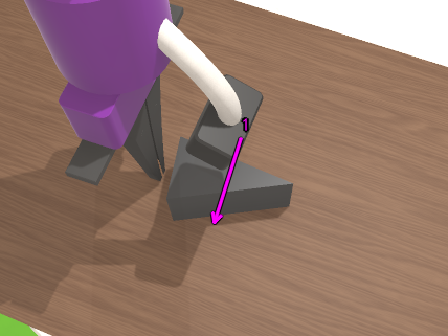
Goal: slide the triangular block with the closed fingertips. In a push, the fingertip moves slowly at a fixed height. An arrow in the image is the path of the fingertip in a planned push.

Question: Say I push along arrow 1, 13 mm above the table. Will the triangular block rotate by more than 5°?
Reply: Yes
